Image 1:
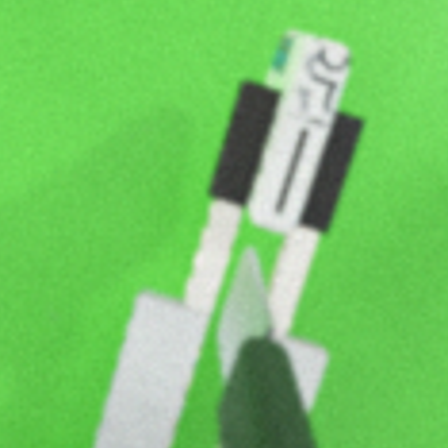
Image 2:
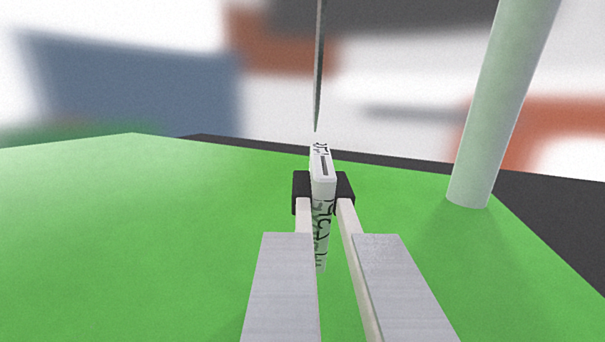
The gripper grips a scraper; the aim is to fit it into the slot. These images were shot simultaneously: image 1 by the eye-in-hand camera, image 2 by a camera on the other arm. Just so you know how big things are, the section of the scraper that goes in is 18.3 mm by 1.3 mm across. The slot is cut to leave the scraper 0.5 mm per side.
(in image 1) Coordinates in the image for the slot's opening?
[291, 172]
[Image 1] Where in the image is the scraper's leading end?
[234, 283]
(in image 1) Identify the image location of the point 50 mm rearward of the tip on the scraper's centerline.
[246, 350]
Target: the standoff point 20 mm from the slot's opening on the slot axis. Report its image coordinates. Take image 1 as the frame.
[299, 184]
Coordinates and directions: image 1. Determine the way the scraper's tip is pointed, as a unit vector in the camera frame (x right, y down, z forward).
[-0.01, -0.41, 0.91]
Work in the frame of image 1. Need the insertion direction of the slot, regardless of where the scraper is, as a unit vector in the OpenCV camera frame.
[-0.02, -0.40, 0.92]
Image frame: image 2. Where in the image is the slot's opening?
[324, 164]
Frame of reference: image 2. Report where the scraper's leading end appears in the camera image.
[314, 125]
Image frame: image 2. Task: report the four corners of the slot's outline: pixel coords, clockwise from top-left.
[320, 155], [324, 155], [328, 175], [323, 175]
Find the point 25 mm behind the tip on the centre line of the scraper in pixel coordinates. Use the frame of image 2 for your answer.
[319, 38]
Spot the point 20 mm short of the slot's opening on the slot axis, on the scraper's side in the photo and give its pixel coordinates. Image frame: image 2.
[327, 124]
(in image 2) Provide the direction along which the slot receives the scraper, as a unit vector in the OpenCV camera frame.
[-0.03, 0.85, 0.52]
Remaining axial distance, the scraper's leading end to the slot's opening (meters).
0.0274 m
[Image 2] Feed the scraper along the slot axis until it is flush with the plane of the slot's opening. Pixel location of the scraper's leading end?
[310, 191]
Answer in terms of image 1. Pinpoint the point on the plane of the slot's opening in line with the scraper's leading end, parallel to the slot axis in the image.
[228, 257]
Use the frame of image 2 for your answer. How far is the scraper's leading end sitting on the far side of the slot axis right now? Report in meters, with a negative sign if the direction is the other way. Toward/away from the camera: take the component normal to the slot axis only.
-0.0225
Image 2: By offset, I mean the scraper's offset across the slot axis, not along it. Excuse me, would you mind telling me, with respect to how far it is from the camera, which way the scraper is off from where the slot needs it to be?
Too near the camera
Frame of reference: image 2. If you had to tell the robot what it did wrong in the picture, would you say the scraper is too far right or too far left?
I'd say it's too far left.
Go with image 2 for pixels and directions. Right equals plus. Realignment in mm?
5.1 mm
